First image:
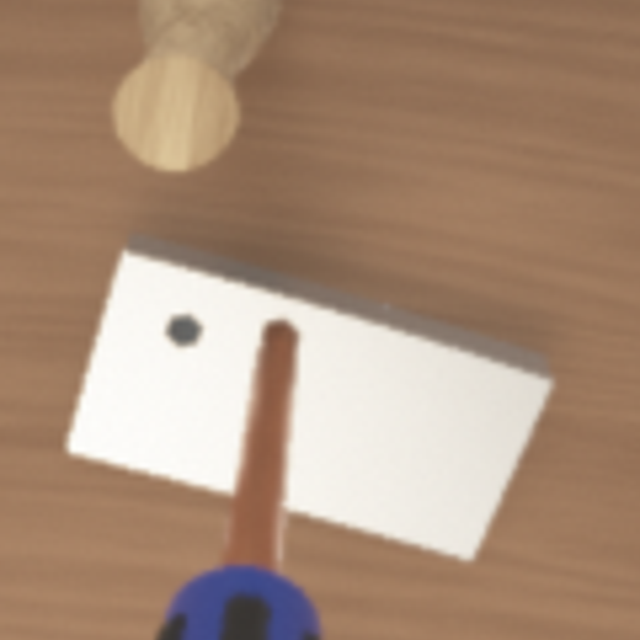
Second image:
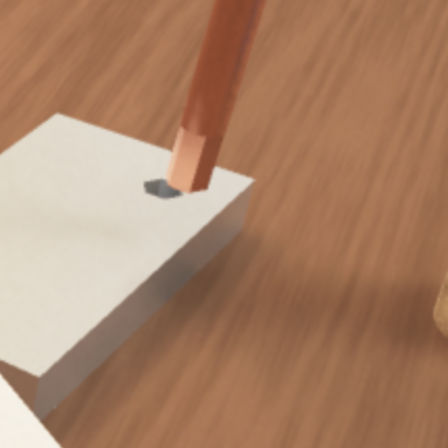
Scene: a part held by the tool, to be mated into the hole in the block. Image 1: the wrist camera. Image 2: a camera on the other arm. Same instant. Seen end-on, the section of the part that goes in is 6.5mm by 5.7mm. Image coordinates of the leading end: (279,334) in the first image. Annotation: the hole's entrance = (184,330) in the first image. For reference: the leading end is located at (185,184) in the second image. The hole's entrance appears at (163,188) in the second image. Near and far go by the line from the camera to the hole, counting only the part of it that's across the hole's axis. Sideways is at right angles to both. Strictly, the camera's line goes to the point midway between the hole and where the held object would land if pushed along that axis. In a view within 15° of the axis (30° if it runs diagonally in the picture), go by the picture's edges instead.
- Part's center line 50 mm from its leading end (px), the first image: (260,481)
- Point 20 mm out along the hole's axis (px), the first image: (174,385)
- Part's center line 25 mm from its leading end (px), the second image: (230,34)
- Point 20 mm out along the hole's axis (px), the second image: (187,79)
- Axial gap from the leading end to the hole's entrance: 1.00 cm
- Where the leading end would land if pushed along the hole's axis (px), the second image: (173,239)
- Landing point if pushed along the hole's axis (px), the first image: (281,308)

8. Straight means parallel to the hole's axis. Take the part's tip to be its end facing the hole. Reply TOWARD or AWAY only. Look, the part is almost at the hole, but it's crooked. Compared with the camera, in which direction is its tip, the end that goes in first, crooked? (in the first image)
AWAY

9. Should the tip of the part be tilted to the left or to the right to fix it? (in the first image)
The tip should be tilted to the left.

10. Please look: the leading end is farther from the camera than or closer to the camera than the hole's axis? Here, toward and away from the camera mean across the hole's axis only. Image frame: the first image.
Closer

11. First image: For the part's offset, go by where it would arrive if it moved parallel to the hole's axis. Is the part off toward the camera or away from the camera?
toward the camera

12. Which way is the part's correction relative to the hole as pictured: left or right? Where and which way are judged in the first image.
Left

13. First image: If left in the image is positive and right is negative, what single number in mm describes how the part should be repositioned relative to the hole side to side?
+14.4 mm

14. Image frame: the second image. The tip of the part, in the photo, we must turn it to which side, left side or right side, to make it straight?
right

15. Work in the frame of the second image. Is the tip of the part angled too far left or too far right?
Too far left
